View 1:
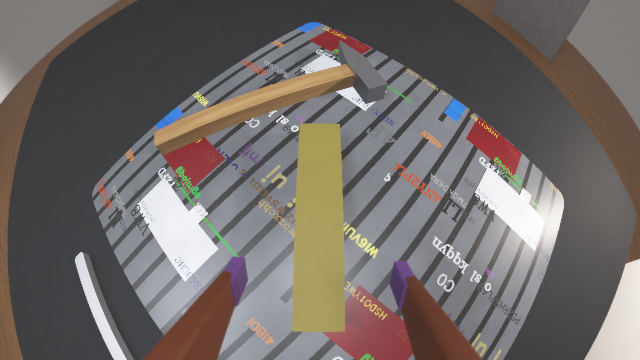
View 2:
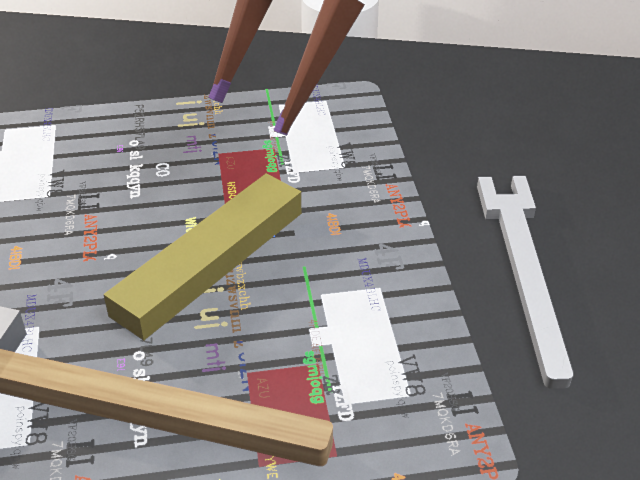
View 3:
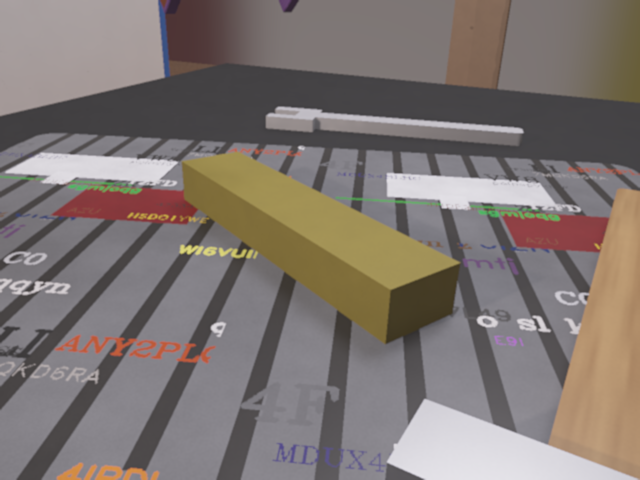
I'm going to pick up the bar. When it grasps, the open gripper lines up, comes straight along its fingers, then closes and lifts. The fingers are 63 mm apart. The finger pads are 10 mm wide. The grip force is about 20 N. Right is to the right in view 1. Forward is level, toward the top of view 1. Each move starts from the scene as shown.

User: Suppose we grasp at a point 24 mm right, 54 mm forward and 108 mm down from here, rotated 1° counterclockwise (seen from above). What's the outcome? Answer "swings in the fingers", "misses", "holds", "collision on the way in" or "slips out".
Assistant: collision on the way in

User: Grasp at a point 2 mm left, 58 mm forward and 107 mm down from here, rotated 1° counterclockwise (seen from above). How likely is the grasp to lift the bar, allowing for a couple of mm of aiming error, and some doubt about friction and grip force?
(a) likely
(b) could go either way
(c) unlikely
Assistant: a

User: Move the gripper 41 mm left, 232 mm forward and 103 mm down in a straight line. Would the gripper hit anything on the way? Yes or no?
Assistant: Yes

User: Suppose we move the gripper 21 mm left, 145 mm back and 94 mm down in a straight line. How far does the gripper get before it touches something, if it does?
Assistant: All the way

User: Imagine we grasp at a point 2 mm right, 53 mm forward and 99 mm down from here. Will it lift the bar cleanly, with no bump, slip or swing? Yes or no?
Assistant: Yes

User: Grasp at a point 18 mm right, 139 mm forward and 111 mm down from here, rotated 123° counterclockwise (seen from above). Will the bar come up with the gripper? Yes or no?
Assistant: No
